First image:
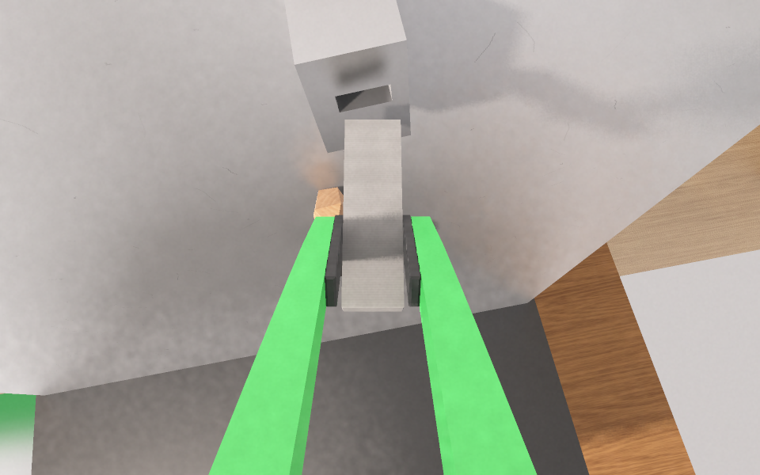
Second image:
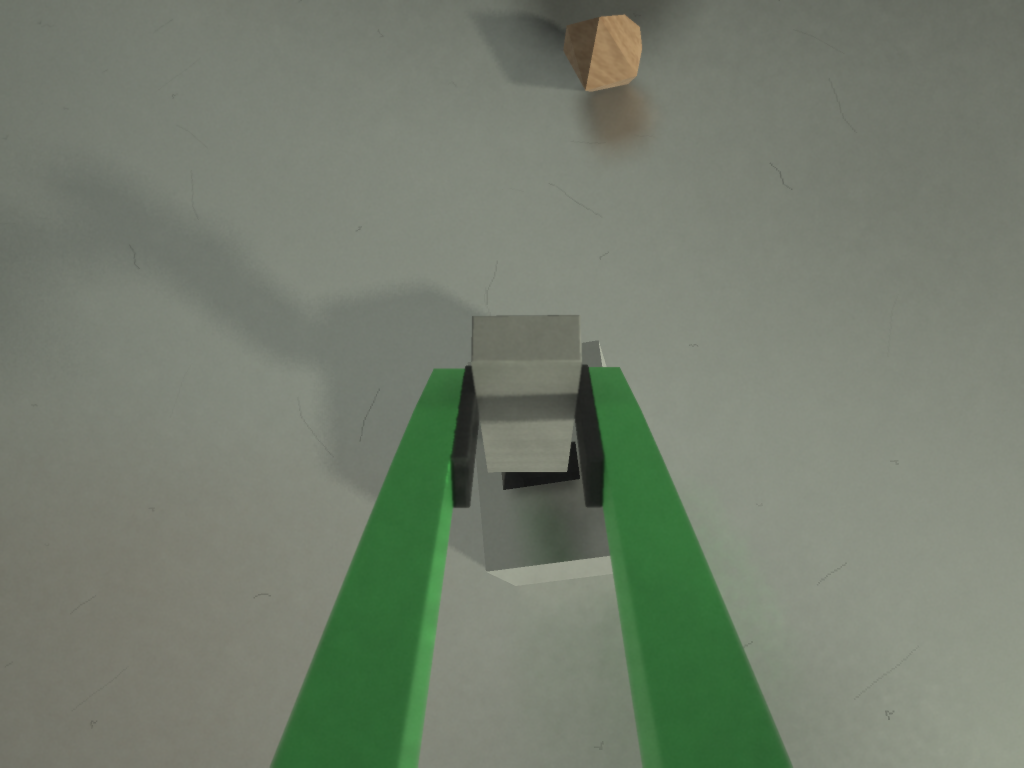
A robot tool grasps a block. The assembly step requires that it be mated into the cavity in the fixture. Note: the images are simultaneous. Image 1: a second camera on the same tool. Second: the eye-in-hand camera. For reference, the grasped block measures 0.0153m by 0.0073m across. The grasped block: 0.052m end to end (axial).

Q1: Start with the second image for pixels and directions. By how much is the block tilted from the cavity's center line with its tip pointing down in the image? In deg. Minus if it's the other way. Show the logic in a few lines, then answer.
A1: Tip at x=527, y=454
50 mm back along its center line: x=526, y=342
If it were straight, that would be at x=461, y=370
The difference has a component of 25.5 px up in the image
At about 6.65 px/mm, that's 25.5 / 6.65 = 3.8 mm
Its rear end leans asin(3.8 / 50) = 4° that way, so its tip points down in the image
Answer: 4
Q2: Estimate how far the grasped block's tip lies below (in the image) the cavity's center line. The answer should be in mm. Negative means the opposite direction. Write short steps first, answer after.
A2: Tip at x=527, y=454, cavity at x=539, y=465
Gap along the axis ≈ 9.2 mm
Pushed straight in, it lands at x=535, y=464
Its miss has a component of 0.9 px up in the image
Scale that way ≈ 4.78 px/mm
Offset = 0.9 / 4.78 = 0.2 mm
Answer: -0.2
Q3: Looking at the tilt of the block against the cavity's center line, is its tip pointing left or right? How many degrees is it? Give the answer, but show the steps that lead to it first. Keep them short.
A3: Tip at x=527, y=454
50 mm back along its center line: x=526, y=342
If it were straight, that would be at x=461, y=370
The difference has a component of 63.4 px right
At about 6.94 px/mm, that's 63.4 / 6.94 = 9.1 mm
Its rear end leans asin(9.1 / 50) = 10° that way, so its tip points left
Answer: 10° left
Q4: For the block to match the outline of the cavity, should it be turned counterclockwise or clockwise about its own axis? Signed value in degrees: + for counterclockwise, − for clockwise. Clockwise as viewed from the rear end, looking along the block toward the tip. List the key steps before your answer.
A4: Across its tip, its midline runs from x=488, y=454 to x=566, y=454
Matched to the cavity, that would run from x=488, y=458 to x=566, y=450
So it's rolled about 5° clockwise
Answer: 5
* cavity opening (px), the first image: x=364, y=98
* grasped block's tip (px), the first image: x=372, y=125
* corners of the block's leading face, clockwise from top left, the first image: x=344, y=118, x=400, y=118, x=399, y=131, x=346, y=131
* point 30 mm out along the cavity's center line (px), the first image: x=384, y=191
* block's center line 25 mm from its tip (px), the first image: x=372, y=209
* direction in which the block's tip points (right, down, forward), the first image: [0.00, -0.96, 0.29]
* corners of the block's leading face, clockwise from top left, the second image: x=488, y=437, x=566, y=436, x=567, y=472, x=487, y=472
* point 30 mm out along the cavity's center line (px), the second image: x=509, y=426
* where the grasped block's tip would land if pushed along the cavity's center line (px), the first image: x=366, y=98
